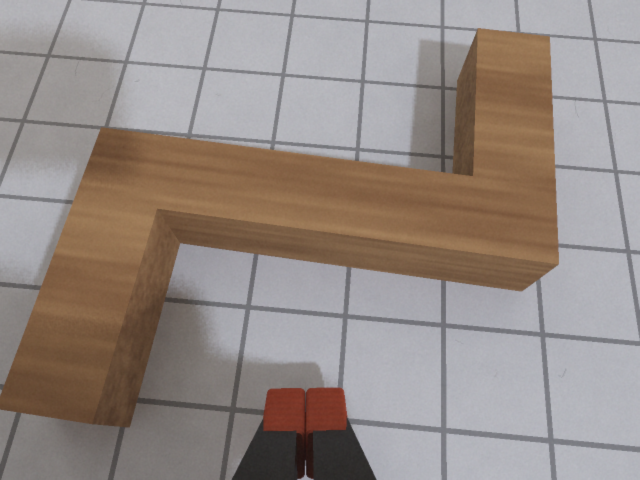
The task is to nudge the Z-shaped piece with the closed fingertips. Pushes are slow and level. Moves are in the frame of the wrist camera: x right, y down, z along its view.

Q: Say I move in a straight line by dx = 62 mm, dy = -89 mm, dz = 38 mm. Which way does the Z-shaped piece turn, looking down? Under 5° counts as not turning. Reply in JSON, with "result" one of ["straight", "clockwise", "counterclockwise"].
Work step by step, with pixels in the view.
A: The push goes from [305, 409] to [482, 122].
In the view, it goes mostly up.
The center of mass is at [317, 211]. Projected to the push's height, it's at [317, 217].
The push's line passes right of the center of mass.
Pushing up, right of the center of mass, turns it counterclockwise.
Answer: {"result": "counterclockwise"}

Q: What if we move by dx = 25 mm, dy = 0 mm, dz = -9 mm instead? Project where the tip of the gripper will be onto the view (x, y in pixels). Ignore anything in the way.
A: [399, 421]

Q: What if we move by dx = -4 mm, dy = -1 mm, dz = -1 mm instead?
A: [291, 406]
